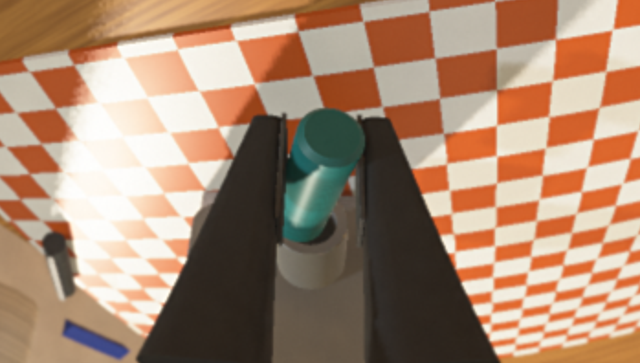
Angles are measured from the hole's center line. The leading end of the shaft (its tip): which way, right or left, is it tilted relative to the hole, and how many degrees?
Left, 10°

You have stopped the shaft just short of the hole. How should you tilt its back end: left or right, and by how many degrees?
Left, 10°

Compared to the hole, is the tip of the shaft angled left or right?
Left.

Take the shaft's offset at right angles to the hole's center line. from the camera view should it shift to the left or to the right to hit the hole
to the right

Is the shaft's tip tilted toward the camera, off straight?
No.

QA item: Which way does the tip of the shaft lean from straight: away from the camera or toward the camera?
The tip leans 8° away from the camera.

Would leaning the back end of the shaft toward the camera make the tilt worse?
Yes

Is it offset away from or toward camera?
Toward
